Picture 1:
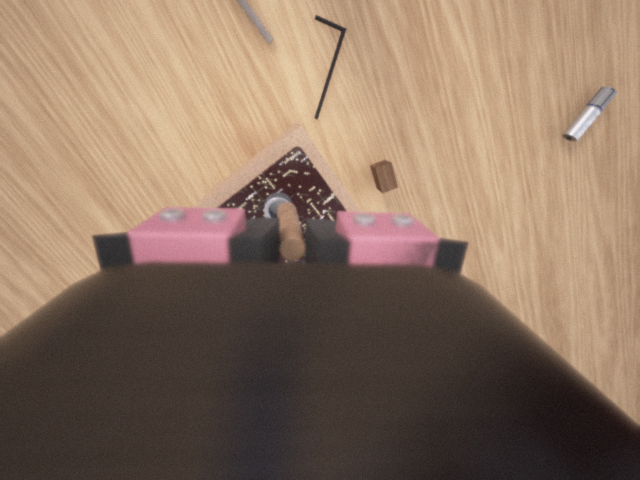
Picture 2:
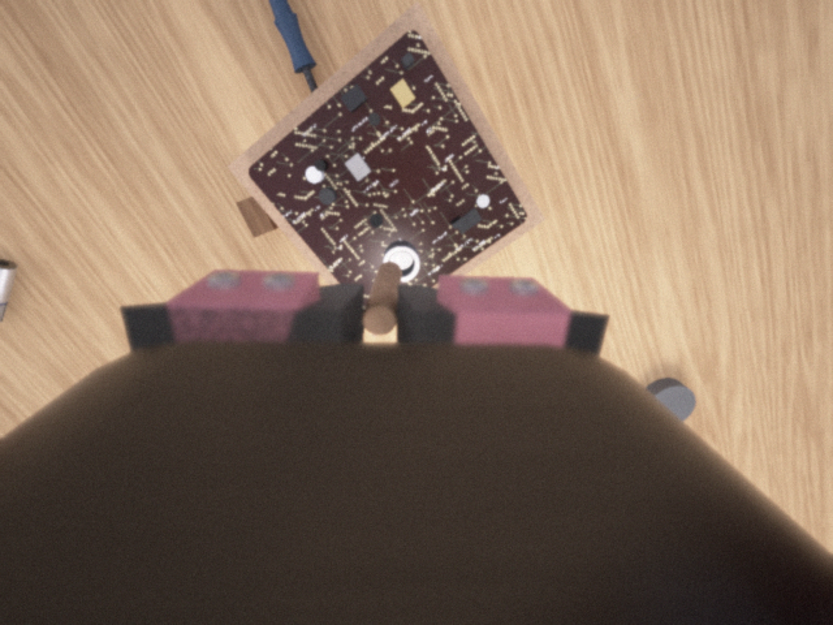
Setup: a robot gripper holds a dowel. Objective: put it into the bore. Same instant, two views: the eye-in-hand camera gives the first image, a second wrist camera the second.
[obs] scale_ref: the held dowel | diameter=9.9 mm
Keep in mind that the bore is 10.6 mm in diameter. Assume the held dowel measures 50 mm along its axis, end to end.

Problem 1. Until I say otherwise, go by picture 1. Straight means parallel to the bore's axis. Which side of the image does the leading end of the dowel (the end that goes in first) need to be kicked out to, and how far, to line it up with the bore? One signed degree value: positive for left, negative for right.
-3°

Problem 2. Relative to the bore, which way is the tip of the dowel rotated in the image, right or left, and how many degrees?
Left, 3 degrees

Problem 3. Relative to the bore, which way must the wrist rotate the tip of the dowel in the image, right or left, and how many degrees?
Right, 3 degrees

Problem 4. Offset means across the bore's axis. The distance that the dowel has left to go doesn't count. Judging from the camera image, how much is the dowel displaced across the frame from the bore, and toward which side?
4.5 mm toward the right

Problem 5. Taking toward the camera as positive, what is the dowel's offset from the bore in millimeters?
2.3 mm

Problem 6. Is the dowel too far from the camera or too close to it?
Too close to the camera, by 2.3 mm.

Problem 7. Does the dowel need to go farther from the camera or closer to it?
Farther from the camera, by 2.3 mm.
